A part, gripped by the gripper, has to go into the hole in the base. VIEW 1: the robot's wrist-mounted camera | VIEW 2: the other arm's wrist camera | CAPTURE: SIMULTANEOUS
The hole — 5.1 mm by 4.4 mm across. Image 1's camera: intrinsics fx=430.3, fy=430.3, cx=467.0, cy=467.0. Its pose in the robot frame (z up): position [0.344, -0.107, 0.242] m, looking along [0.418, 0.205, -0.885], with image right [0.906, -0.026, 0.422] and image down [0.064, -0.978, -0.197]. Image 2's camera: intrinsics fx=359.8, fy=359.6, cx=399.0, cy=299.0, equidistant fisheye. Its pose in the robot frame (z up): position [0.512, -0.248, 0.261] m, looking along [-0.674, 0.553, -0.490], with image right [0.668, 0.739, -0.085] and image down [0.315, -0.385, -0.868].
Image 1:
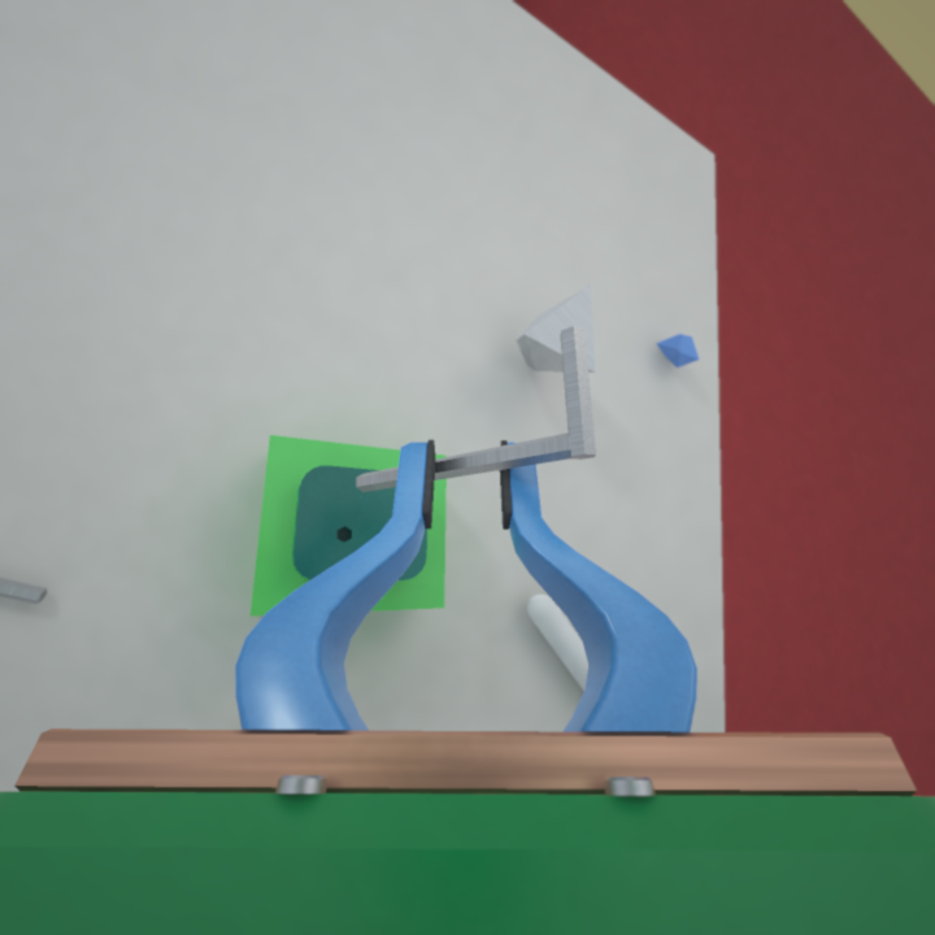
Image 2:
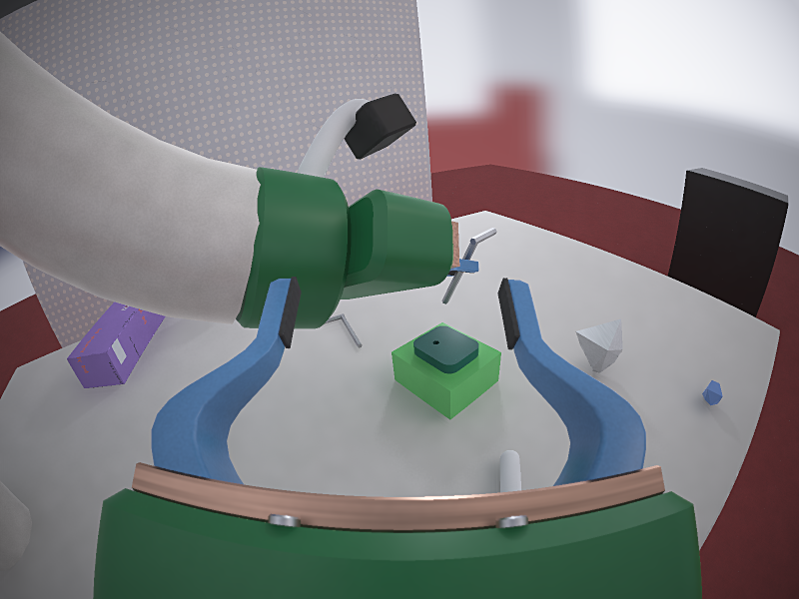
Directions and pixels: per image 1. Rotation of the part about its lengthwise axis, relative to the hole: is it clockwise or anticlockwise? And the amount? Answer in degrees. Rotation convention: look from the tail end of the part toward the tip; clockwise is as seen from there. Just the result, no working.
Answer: 3° anticlockwise
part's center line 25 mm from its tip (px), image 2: (456, 277)
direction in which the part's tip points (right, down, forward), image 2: [-0.22, 0.63, 0.75]
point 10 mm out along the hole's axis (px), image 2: (435, 331)
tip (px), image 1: (362, 483)
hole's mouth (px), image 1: (344, 534)
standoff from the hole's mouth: 28.5 mm
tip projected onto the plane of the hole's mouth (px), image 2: (445, 335)
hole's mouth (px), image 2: (436, 342)

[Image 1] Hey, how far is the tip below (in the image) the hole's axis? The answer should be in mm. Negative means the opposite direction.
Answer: -11.0

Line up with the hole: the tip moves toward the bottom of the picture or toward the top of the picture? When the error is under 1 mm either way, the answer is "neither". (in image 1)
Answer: down
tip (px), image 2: (444, 301)

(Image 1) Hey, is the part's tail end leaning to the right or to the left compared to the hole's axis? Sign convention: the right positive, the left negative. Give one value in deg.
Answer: +27
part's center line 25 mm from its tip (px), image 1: (436, 469)
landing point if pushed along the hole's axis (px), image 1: (343, 498)

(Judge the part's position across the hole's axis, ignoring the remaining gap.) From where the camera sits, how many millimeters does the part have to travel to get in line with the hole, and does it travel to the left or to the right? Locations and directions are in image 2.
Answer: 7.0 mm, to the left

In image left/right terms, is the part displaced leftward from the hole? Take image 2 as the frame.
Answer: No

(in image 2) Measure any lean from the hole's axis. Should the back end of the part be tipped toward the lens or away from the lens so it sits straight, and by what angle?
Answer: Away from the lens, 20°

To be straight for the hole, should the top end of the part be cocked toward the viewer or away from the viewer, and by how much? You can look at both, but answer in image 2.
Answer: Away from the viewer, 20°
